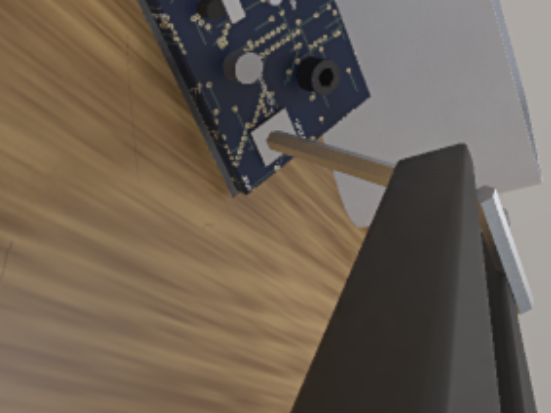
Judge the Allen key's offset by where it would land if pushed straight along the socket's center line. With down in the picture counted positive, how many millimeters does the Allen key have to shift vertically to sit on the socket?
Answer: -16.8 mm

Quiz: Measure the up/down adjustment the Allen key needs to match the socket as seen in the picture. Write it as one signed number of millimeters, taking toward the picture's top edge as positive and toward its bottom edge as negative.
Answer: +16.8 mm

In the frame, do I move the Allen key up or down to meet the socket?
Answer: up

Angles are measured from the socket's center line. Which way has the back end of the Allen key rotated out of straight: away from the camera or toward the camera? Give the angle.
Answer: Toward the camera, 2°

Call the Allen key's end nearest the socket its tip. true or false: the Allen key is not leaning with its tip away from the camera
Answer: false

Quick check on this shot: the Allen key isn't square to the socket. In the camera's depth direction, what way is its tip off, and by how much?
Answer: Away from the camera, 2°

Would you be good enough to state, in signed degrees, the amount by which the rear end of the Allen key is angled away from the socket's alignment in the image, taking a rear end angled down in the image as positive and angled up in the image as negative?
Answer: -2°

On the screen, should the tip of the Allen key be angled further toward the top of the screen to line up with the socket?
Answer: Yes

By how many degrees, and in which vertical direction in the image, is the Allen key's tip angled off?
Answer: 2° down

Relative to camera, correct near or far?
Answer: Far
